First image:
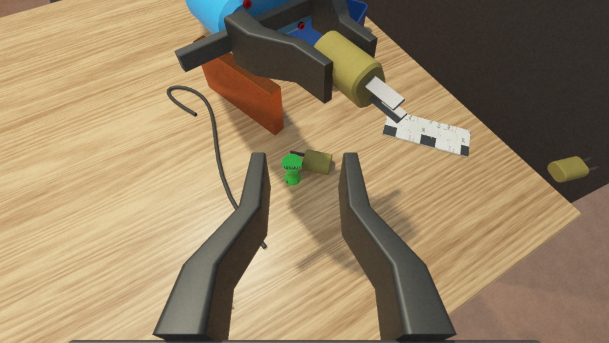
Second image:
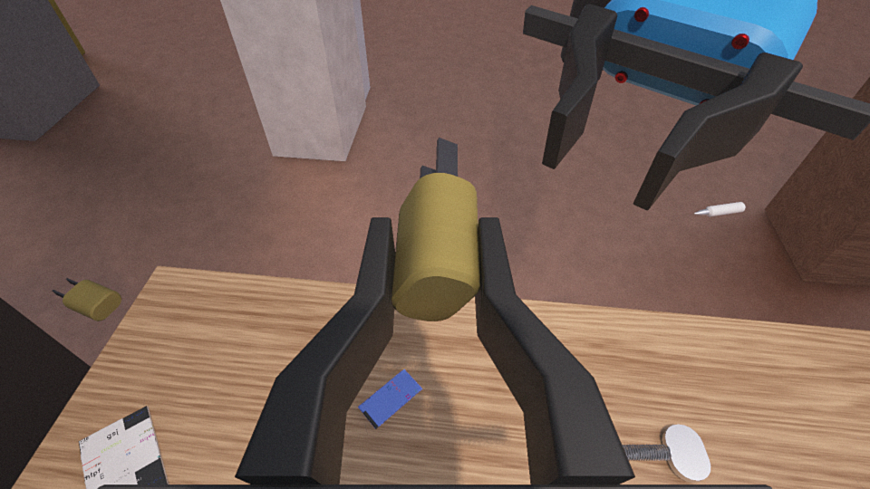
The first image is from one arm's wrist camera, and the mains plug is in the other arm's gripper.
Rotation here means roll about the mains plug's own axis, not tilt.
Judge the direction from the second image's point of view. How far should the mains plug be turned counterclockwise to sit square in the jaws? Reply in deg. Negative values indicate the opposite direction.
+25
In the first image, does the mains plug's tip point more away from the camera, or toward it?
toward
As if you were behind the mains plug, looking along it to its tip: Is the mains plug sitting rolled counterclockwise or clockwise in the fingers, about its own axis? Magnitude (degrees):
25° clockwise
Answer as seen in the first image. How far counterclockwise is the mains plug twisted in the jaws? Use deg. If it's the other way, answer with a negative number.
+25
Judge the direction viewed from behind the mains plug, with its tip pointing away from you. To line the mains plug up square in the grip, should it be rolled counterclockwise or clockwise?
counterclockwise
